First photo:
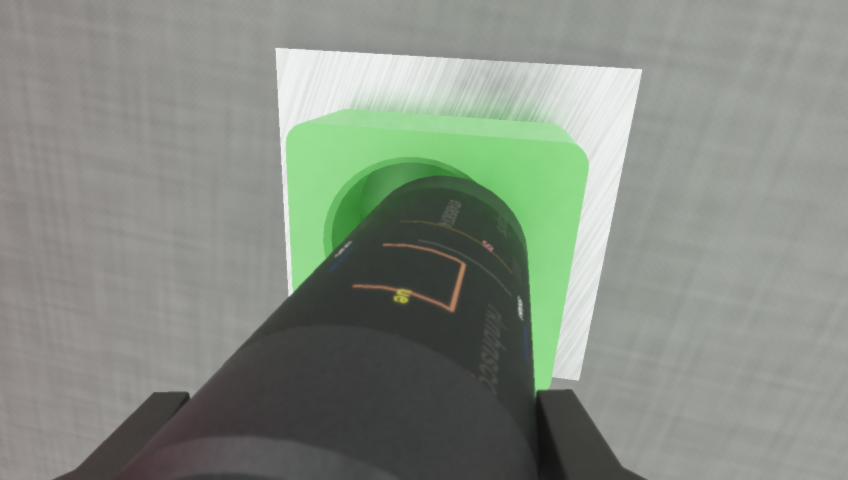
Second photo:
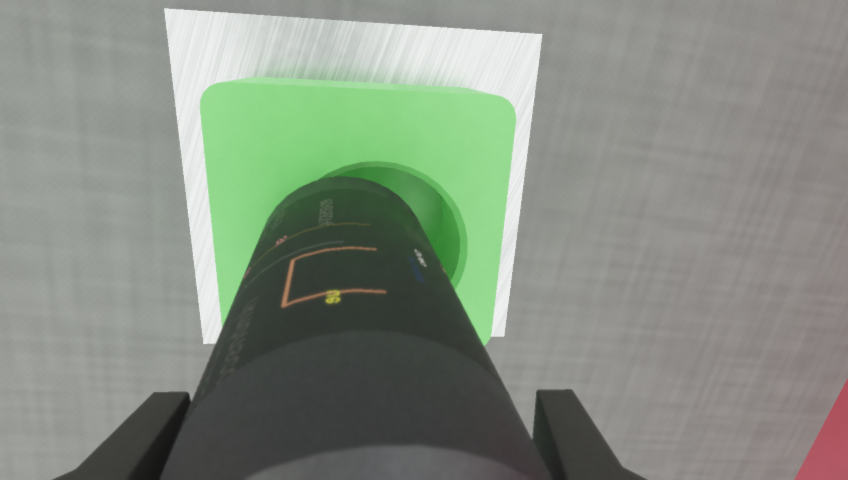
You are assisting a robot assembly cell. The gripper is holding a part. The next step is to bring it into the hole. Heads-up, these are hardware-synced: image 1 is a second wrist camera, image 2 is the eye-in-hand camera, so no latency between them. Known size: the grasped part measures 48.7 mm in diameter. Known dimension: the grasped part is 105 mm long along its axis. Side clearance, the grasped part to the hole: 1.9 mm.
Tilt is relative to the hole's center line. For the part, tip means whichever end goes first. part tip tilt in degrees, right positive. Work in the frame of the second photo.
-2.2
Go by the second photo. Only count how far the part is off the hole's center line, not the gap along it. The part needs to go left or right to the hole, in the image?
Right
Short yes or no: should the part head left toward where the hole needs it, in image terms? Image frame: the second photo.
No
